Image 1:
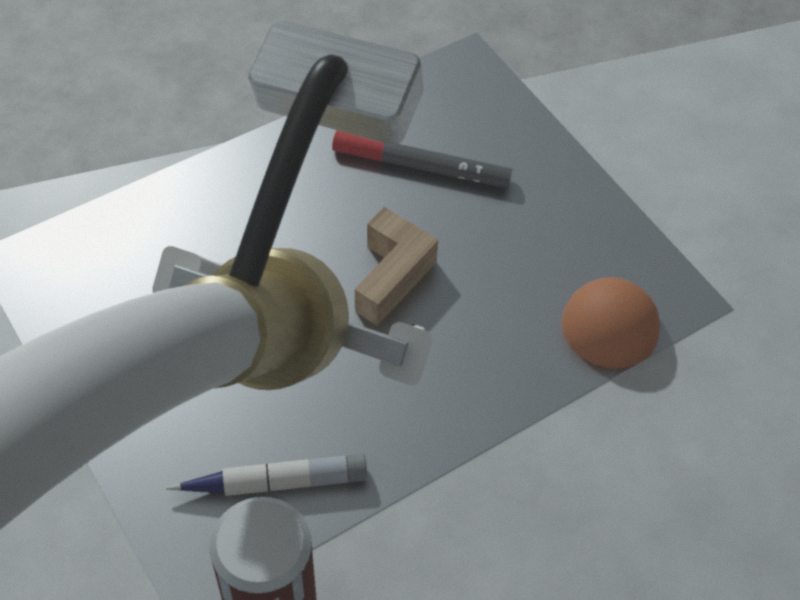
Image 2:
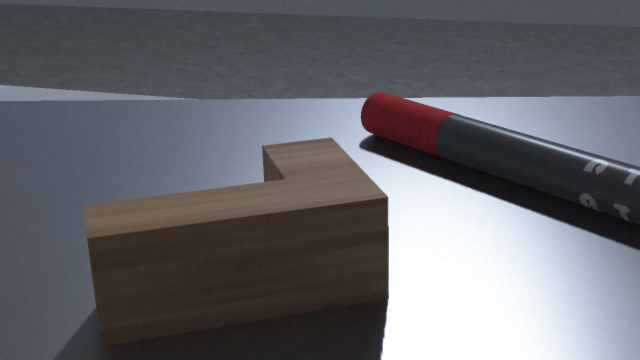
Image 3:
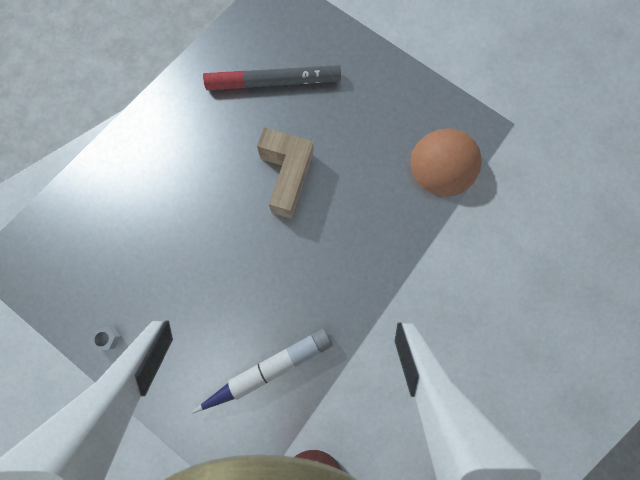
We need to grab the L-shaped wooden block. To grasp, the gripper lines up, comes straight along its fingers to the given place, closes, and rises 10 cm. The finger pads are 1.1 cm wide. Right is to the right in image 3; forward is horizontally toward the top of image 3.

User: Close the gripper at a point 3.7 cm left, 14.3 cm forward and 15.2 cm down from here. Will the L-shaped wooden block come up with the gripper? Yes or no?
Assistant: Yes
